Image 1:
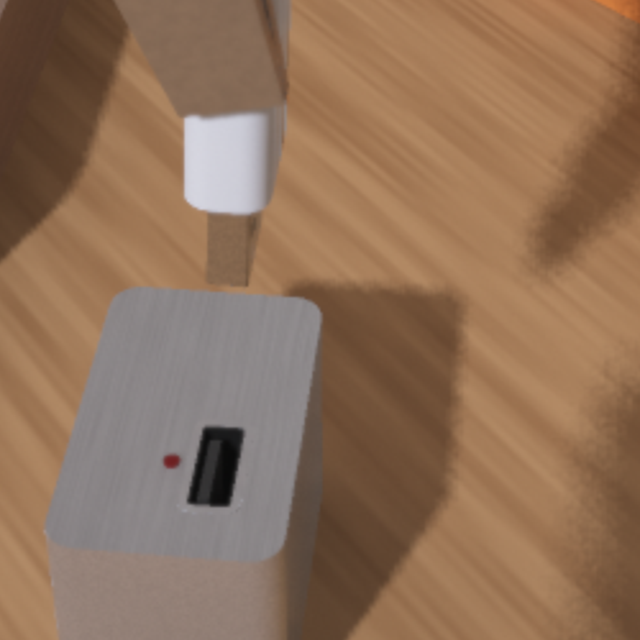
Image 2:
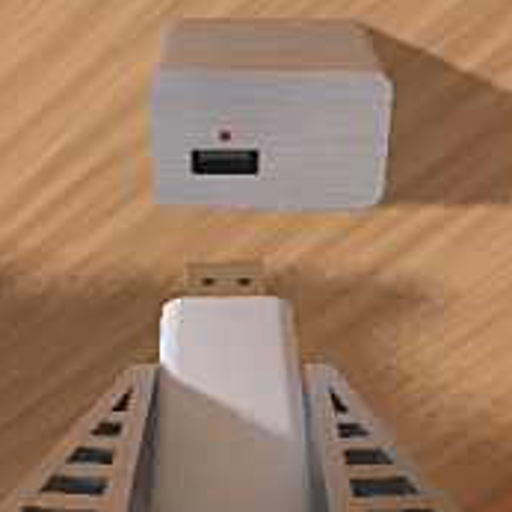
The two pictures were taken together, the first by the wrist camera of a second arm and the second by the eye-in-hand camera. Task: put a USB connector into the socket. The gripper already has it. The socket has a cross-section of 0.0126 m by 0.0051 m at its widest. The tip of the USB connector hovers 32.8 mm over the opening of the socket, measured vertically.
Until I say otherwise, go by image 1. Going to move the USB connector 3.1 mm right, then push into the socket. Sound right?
No. That move goes the wrong way. Tilt the USB connector's back end 2° left, pivoting on its tip. Move the USB connector 3.1 mm left. Then guide it straight in.

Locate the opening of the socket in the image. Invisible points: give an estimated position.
(216,465)

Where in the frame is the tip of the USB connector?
(234,251)

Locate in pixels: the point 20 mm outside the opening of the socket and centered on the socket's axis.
(210,340)

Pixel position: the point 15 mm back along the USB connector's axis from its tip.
(236,139)

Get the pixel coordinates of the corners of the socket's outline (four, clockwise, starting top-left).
(203,425), (245,428), (230,508), (186,504)

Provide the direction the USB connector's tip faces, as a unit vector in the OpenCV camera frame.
[-0.05, 0.84, 0.54]

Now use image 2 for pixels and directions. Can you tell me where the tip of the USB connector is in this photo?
(225,272)

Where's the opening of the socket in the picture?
(224,161)

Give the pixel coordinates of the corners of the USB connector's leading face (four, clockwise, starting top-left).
(186,260), (264,259), (264,283), (187,284)

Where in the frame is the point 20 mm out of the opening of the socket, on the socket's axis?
(223,214)

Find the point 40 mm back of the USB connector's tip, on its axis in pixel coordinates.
(231,462)

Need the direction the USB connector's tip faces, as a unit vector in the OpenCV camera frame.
[0.00, -0.46, 0.89]

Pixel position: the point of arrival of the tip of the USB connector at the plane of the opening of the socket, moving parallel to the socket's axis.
(227,176)

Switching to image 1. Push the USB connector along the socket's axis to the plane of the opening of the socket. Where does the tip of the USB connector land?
(242,464)

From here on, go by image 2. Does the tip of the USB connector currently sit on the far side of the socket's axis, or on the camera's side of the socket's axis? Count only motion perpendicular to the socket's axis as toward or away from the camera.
far side

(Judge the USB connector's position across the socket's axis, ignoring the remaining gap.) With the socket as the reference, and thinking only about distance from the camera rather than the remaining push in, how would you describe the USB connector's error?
Further from the camera than the target
